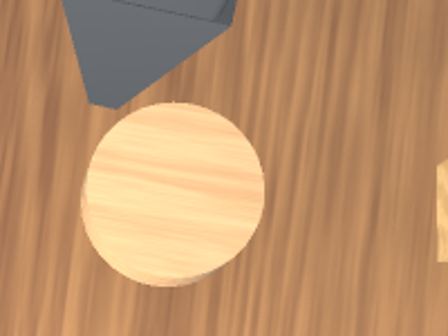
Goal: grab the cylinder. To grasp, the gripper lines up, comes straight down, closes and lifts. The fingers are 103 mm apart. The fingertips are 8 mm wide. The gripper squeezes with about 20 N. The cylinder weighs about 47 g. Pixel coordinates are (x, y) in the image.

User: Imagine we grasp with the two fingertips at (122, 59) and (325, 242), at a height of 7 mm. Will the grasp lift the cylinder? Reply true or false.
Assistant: false
